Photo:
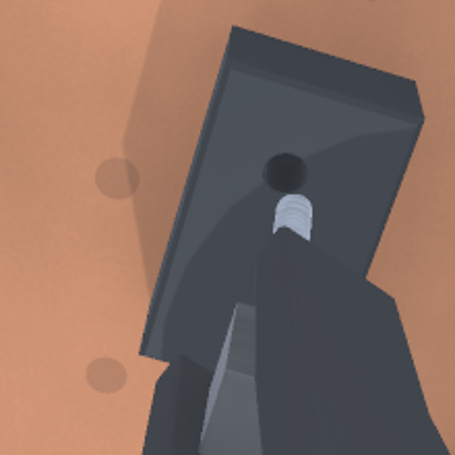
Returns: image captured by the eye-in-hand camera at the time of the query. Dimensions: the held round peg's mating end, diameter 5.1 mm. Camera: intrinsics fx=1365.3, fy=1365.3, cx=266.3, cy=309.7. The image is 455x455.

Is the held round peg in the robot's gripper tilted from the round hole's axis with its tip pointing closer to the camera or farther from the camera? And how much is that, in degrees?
closer, 4°
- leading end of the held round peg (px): (294, 210)
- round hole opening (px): (285, 173)
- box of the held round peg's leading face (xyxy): [276, 194, 312, 226]
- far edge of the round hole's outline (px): (285, 193)
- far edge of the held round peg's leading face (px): (294, 226)
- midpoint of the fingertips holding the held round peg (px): (273, 343)
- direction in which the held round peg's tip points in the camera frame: [0.07, -0.51, 0.86]
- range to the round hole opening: 20.8 cm
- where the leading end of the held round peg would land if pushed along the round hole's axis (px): (294, 173)
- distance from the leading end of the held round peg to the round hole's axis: 1 mm
